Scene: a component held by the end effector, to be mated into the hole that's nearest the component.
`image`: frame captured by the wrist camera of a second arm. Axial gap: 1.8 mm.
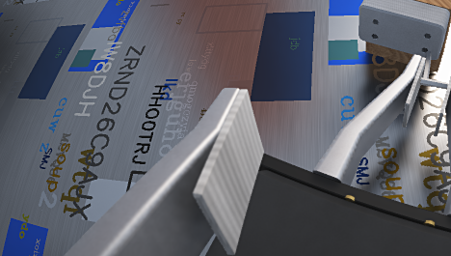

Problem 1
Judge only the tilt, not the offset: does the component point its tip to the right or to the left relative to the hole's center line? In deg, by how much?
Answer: 4.5° left
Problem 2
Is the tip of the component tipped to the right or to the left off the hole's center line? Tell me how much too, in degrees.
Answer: 4.5° left
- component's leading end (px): [428, 53]
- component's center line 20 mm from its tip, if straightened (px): [420, 76]
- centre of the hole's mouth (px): [424, 50]
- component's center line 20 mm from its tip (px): [426, 68]
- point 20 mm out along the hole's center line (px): [416, 73]
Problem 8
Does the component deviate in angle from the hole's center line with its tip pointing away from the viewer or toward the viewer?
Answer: away
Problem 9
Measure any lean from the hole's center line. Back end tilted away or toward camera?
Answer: toward
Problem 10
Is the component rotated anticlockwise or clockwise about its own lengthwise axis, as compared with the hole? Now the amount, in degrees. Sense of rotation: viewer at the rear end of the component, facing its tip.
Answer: Unclear from this view: somewhere between 21.0° clockwise and 32.0° anticlockwise. I'd look again from closer, or from another side.
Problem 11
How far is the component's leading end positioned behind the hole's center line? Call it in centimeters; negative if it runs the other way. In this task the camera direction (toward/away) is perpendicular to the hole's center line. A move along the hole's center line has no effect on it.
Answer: -0.07
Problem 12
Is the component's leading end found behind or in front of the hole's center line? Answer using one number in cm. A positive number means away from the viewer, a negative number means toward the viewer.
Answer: -0.07
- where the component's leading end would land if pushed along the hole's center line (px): [429, 51]
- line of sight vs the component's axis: 25.1°
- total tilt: 20.8°
